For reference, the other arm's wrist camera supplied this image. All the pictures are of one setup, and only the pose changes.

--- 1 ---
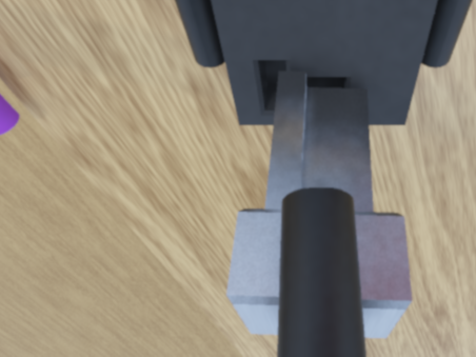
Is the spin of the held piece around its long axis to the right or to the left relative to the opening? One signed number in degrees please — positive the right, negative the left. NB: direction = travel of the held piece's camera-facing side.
0.0

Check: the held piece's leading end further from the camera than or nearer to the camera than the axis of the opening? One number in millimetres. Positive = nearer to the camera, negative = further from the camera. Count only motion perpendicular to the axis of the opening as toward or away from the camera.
-0.3

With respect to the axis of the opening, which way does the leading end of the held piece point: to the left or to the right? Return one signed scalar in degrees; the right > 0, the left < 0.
1.6

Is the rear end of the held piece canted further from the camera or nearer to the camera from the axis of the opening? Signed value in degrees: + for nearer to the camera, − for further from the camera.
-2.0
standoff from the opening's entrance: 1.9 mm

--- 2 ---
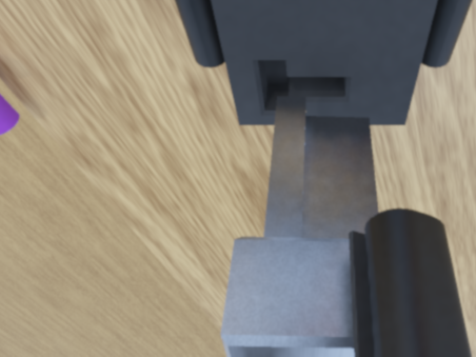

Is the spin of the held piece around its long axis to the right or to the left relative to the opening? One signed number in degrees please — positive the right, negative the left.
1.9

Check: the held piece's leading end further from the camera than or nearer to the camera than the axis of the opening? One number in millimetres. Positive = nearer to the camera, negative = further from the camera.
0.2

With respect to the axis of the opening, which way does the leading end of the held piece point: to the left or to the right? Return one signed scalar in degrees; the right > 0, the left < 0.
0.5

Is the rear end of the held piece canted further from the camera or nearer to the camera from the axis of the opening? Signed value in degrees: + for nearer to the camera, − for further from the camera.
6.6
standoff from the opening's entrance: 10.7 mm

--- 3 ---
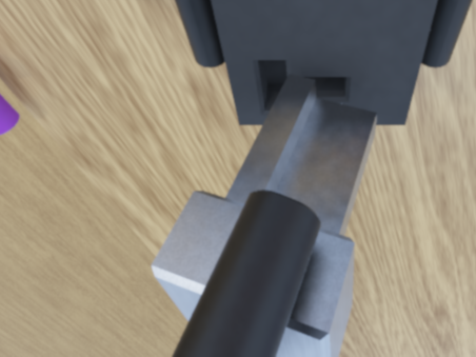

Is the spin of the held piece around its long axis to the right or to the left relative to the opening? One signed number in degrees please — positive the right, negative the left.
-2.9

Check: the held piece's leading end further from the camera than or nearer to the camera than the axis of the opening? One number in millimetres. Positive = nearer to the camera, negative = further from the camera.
0.5

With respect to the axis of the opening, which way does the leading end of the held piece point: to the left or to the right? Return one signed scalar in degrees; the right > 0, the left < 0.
19.0

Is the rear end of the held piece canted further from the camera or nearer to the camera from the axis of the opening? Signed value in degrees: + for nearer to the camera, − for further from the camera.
3.1
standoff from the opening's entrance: 6.9 mm

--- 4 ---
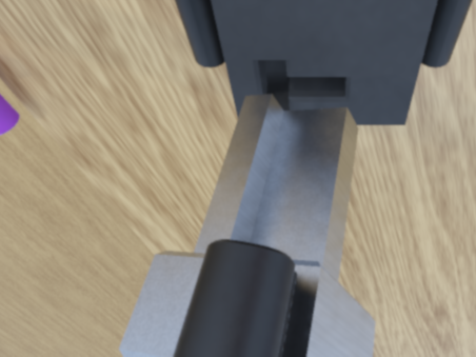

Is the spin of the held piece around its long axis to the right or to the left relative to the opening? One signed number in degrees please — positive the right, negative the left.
-20.4

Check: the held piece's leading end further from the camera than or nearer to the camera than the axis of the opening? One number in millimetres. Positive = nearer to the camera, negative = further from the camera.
6.5

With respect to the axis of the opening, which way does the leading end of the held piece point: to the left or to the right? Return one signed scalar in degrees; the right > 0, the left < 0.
9.9

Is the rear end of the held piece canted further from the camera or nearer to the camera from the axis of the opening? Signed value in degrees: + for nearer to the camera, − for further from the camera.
-1.8
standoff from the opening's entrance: 12.8 mm

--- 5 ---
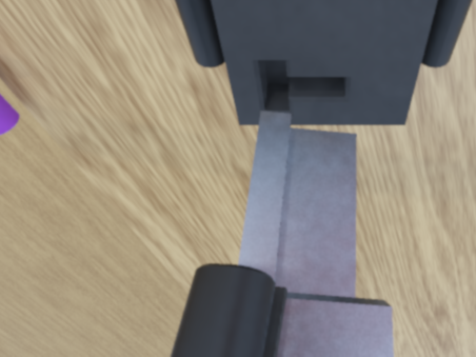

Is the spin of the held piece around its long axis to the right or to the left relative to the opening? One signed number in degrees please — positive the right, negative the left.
4.9

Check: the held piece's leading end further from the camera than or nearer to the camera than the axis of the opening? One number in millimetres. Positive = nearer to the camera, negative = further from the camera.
2.2

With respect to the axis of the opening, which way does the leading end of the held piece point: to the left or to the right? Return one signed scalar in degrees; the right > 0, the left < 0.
3.2

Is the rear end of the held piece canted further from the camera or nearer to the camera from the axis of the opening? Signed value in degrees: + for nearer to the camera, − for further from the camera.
-5.5
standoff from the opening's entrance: 14.4 mm
